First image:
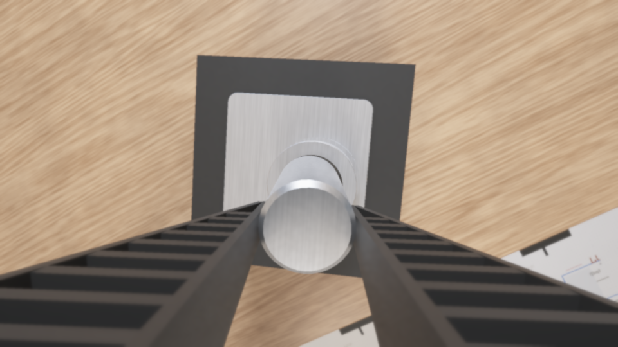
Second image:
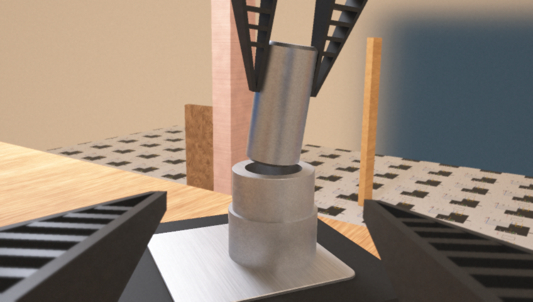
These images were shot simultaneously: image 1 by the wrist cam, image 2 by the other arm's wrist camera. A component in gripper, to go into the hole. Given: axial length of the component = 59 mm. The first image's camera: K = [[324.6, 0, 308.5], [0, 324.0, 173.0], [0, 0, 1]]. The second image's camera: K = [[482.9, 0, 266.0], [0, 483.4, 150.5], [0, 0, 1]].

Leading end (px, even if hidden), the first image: (309, 185)
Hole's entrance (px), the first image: (311, 186)
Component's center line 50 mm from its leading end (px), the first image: (307, 220)
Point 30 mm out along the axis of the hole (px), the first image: (302, 196)
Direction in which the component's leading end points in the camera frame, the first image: [0.01, -0.17, 0.98]
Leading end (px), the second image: (271, 160)
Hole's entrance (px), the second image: (273, 167)
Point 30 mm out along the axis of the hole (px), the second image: (274, 109)
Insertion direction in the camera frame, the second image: [-0.01, 0.97, 0.22]
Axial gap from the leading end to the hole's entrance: 4 mm
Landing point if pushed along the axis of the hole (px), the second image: (271, 167)
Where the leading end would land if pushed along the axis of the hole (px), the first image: (309, 184)

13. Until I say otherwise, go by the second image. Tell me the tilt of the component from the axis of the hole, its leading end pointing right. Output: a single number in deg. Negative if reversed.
-8

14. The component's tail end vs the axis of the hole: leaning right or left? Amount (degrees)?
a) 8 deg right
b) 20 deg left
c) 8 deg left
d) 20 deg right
a

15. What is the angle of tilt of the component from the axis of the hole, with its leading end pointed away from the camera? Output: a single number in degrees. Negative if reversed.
1

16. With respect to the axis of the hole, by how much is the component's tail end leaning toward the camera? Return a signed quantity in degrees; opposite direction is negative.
1

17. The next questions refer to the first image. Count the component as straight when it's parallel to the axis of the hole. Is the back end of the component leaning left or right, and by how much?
Right, 6°

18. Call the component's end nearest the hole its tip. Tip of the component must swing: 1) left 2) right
2
